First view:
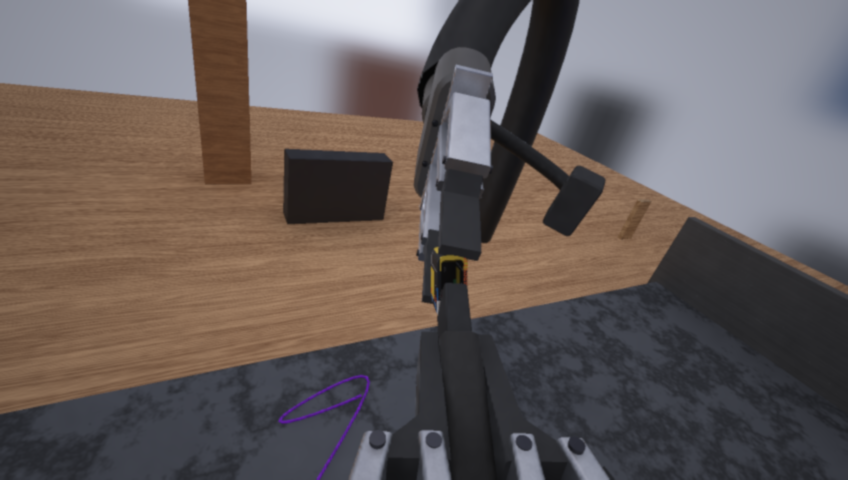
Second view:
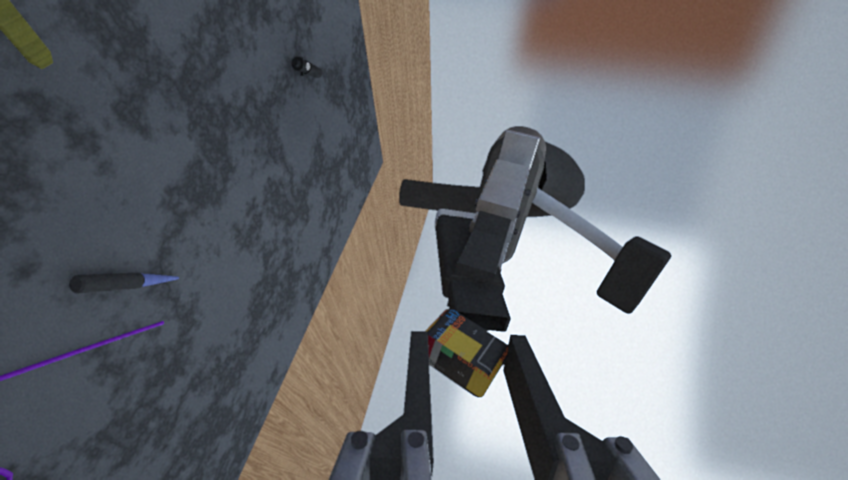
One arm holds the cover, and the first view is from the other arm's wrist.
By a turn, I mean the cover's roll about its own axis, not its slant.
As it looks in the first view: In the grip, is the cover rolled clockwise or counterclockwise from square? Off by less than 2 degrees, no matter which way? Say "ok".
counterclockwise
